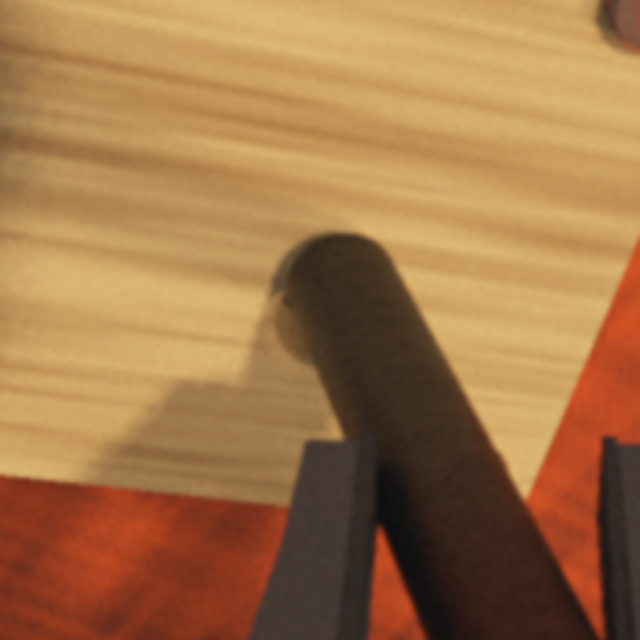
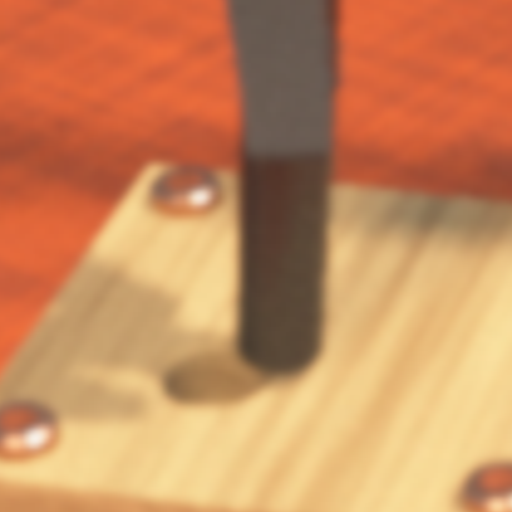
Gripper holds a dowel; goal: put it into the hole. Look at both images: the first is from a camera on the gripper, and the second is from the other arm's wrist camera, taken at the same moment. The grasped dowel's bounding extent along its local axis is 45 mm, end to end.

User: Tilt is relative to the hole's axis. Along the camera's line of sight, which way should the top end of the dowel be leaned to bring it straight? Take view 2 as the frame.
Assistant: Away from the camera

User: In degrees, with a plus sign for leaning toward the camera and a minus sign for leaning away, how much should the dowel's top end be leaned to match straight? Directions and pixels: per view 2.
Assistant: -9°

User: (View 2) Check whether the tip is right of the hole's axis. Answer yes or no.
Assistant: Yes

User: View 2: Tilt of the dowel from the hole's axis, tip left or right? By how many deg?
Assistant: Left, 7°

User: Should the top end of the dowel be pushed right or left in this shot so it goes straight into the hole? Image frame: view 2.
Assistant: Left.
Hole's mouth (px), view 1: (340,328)
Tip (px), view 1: (341,283)
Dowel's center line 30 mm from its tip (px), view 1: (467,546)
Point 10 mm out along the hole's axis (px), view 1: (352,421)
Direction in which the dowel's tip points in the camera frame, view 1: [-0.27, -0.49, 0.83]
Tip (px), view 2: (279,344)
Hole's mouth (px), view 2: (214,371)
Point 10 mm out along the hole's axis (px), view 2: (198,269)
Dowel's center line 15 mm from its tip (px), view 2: (284,203)
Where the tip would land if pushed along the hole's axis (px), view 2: (282,369)
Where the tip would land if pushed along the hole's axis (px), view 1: (338,262)
